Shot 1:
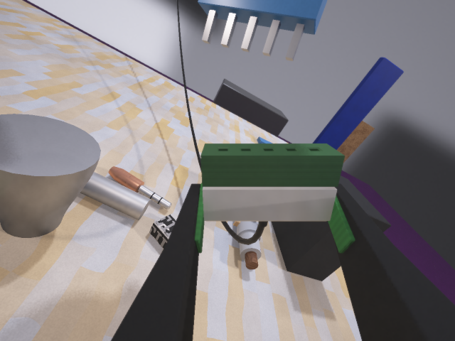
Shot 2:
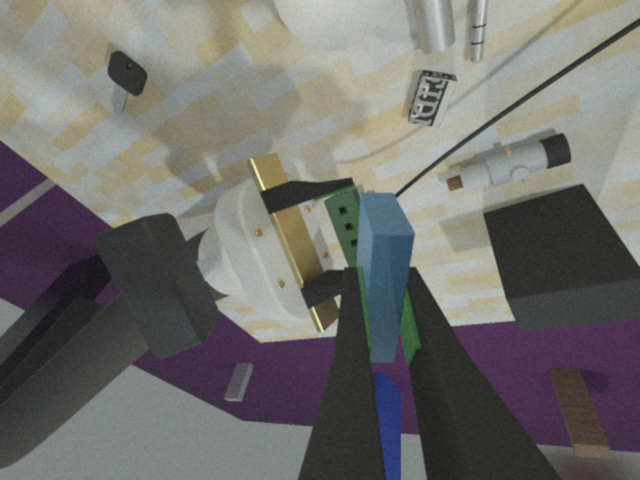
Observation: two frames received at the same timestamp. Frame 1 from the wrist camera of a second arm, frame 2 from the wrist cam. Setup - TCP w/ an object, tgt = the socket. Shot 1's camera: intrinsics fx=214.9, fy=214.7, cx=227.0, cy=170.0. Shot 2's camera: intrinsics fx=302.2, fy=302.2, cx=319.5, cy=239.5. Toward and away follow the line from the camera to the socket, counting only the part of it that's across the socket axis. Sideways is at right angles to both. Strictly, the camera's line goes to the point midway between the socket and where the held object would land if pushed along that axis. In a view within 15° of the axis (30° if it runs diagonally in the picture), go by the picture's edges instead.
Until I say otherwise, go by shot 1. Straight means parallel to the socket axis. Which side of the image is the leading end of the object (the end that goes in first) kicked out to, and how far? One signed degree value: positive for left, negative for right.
16.1°

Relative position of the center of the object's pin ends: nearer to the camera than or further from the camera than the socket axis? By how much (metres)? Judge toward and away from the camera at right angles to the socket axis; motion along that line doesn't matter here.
0.0130 m further

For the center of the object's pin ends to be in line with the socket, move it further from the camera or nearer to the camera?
Nearer

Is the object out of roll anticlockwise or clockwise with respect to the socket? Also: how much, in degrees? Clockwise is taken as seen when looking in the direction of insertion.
23.1 deg clockwise

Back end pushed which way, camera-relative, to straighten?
Toward the camera.

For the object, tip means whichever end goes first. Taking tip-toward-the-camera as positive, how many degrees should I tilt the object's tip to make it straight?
-13.1 degrees
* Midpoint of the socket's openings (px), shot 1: (268, 148)
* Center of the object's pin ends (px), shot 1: (245, 50)
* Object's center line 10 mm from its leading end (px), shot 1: (254, 19)
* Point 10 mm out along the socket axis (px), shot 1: (271, 120)
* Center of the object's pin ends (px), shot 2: (367, 237)
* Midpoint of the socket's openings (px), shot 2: (354, 243)
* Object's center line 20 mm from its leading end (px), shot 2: (376, 272)
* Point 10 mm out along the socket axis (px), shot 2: (350, 250)
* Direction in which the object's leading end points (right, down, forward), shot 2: [0.01, -0.50, 0.86]
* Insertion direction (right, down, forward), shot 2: [0.30, -0.29, 0.91]
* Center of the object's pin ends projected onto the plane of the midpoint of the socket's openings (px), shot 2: (378, 216)
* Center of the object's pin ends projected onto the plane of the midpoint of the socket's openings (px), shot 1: (242, 138)

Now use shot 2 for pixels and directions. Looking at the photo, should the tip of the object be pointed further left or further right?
It should be pointed further right.
